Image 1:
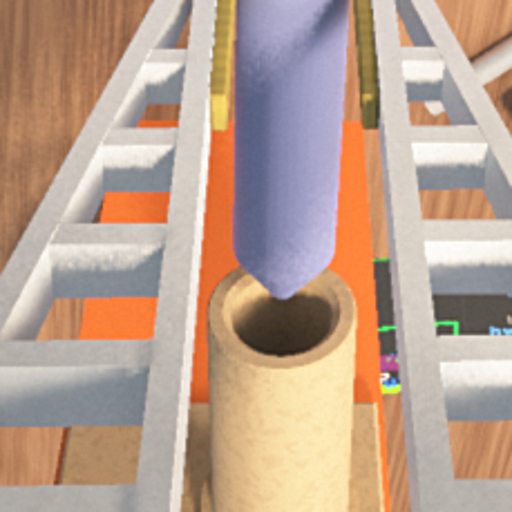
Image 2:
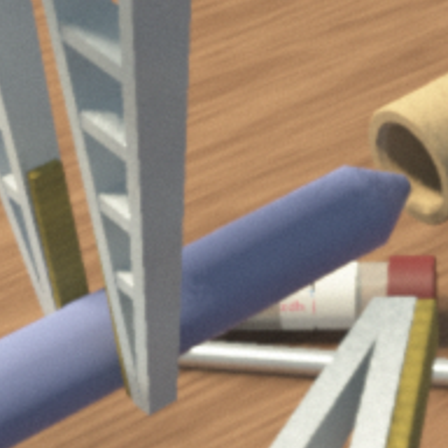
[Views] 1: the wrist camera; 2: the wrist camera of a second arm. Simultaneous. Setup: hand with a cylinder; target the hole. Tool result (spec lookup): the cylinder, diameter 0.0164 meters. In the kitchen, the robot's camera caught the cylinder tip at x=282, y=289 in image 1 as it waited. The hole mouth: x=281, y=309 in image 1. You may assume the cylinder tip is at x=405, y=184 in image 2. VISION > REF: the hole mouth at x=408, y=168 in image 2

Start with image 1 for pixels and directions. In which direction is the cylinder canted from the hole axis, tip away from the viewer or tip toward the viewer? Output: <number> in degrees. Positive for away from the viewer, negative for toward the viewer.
0
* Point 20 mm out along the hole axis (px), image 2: x=321, y=215
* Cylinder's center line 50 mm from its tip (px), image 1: x=291, y=39
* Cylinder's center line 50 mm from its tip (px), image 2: x=171, y=306
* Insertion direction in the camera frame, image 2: [0.69, -0.42, 0.59]

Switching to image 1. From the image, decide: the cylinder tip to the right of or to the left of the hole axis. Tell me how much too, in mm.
0 mm
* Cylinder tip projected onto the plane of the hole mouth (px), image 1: x=282, y=294

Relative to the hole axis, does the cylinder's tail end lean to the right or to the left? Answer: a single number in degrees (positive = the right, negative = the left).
1

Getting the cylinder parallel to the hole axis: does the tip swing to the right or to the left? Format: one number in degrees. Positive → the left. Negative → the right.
-1
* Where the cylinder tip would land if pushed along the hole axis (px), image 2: x=409, y=181

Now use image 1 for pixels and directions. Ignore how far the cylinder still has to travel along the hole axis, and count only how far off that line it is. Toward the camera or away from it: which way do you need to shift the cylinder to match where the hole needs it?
Toward

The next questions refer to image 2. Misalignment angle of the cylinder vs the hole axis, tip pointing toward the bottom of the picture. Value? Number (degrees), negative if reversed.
1

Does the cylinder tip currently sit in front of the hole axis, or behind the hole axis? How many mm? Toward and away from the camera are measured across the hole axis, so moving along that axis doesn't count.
Behind, 2 mm

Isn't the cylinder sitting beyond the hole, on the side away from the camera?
Yes
